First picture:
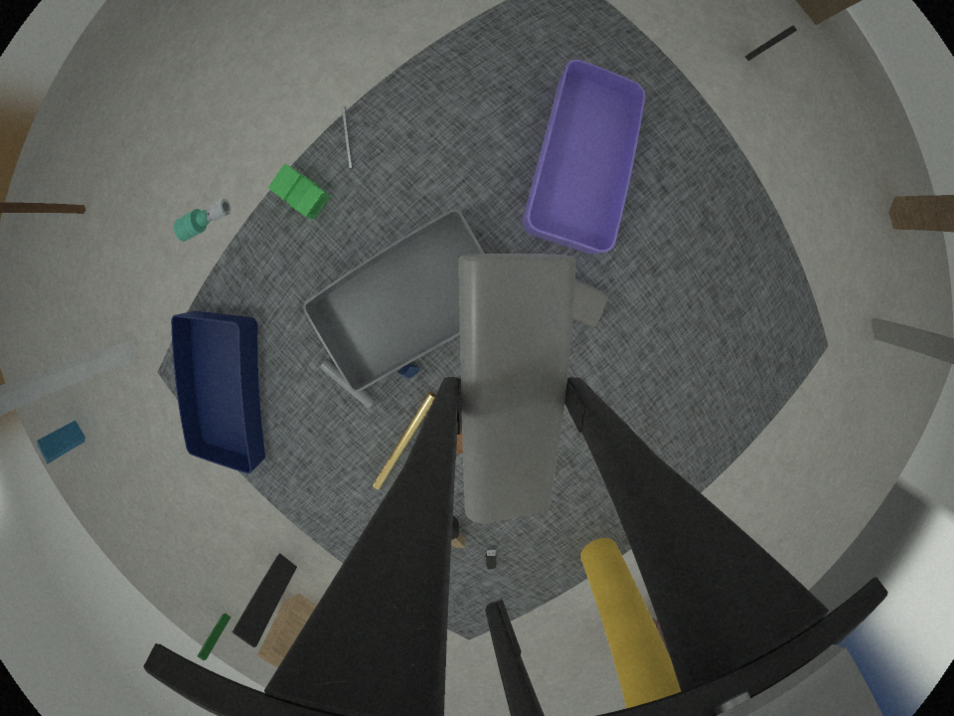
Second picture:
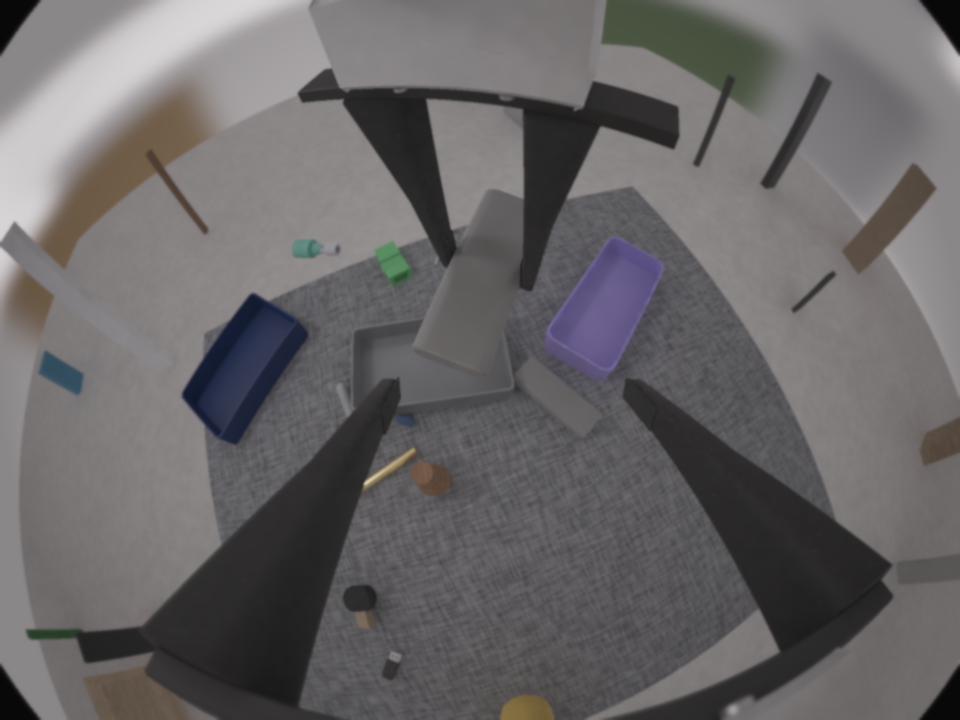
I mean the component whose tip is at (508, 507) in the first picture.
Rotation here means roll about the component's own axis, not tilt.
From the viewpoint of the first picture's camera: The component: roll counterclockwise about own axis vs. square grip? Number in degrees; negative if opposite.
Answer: 11.9

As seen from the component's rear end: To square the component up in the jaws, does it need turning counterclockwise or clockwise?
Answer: clockwise

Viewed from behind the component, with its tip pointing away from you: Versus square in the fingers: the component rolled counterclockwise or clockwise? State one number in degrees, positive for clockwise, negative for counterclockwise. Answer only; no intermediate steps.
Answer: -11.9
